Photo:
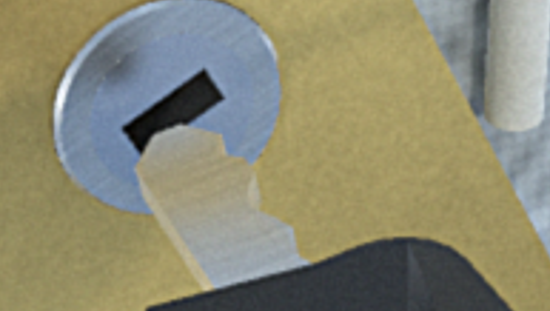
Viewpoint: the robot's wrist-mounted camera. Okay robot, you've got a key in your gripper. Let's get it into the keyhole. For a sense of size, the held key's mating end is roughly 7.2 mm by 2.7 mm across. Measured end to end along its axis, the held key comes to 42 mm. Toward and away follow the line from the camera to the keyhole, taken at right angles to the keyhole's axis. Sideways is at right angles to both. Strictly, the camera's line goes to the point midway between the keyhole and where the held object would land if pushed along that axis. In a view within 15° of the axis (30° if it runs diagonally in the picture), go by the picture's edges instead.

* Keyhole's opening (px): (173, 112)
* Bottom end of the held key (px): (171, 145)
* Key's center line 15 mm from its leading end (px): (248, 252)
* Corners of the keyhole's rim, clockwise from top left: (119, 127), (204, 67), (225, 98), (142, 157)
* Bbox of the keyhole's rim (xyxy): [119, 67, 225, 157]
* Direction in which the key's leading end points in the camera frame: [-0.41, -0.54, 0.74]
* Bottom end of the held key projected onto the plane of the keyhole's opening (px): (142, 104)
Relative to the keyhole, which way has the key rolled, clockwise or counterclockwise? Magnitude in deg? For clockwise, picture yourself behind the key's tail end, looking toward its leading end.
Clockwise, 18°
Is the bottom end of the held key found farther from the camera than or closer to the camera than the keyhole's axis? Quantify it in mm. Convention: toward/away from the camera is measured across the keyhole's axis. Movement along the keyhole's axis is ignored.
Closer, 2.2 mm
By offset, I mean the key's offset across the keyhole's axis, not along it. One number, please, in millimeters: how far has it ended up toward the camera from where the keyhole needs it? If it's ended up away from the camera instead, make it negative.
+2.2 mm
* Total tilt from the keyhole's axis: 0°
